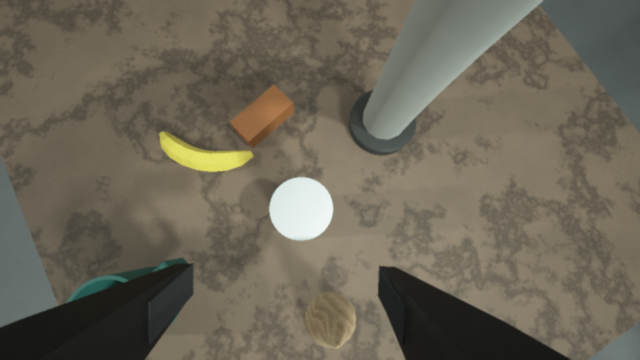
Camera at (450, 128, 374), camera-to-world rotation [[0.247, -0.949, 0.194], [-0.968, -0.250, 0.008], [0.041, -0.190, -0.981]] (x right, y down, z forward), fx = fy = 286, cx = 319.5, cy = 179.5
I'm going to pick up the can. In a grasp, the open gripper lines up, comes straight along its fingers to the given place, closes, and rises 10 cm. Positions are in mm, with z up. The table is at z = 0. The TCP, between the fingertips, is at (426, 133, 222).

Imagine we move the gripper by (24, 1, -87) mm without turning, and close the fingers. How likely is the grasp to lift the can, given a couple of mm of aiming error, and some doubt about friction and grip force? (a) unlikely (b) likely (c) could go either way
a
